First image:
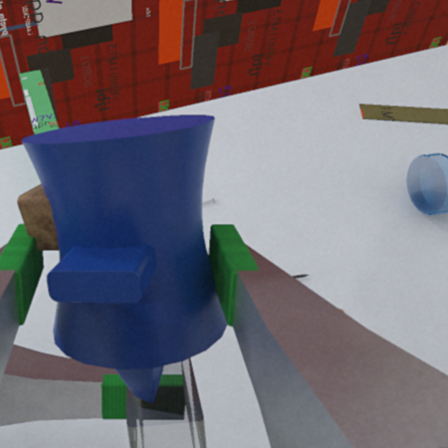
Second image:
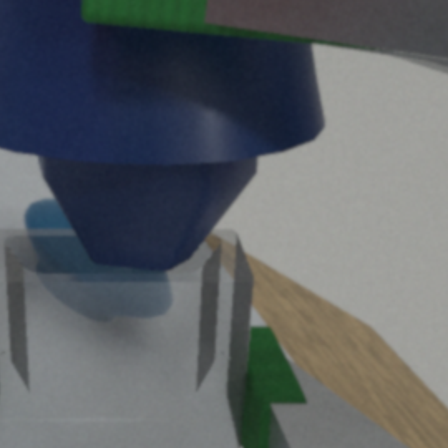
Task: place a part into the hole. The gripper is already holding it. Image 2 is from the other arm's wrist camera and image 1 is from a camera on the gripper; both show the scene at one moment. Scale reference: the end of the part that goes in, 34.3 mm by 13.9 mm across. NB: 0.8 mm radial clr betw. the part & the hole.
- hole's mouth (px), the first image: [160, 379]
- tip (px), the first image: [147, 384]
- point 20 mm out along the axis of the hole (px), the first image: [154, 321]
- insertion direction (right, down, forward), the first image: [0.12, 0.97, 0.22]
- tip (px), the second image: [134, 259]
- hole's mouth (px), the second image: [112, 253]
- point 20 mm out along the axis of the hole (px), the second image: [112, 129]
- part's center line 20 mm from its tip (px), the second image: [136, 131]
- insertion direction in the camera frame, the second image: [0.00, 0.91, 0.41]
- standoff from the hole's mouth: 1 mm
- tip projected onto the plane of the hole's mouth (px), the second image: [134, 263]
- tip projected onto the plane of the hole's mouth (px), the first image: [148, 386]
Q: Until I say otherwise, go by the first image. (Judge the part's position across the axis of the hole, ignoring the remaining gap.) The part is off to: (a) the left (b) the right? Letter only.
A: a
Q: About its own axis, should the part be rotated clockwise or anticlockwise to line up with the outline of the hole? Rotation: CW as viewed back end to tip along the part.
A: anticlockwise
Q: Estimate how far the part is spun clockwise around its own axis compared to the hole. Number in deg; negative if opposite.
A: 14
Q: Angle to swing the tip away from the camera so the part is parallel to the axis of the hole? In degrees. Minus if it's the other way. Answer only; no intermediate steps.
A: 0
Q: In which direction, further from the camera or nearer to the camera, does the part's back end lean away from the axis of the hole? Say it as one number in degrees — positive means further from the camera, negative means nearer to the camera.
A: 0
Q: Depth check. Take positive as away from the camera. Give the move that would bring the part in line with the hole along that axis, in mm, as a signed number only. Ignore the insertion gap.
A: +3
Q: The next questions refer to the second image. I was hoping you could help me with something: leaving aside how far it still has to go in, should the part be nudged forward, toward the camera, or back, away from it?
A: back
